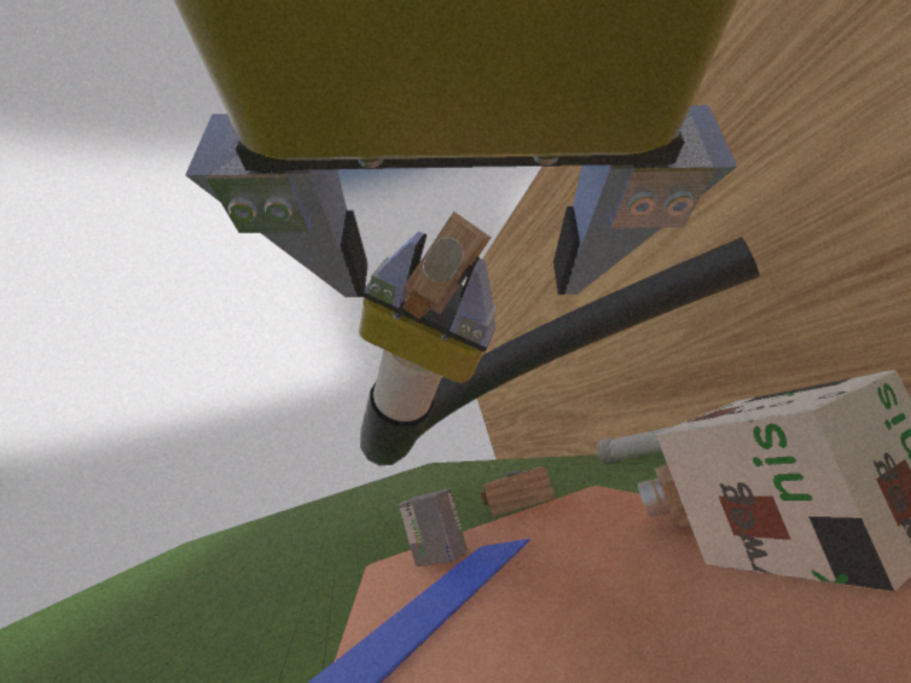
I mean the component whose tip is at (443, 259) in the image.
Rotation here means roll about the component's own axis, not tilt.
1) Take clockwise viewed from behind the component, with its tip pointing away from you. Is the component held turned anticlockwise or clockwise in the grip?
Anticlockwise

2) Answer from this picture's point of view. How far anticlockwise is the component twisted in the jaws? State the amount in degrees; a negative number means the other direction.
-10

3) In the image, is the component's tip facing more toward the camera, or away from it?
Toward
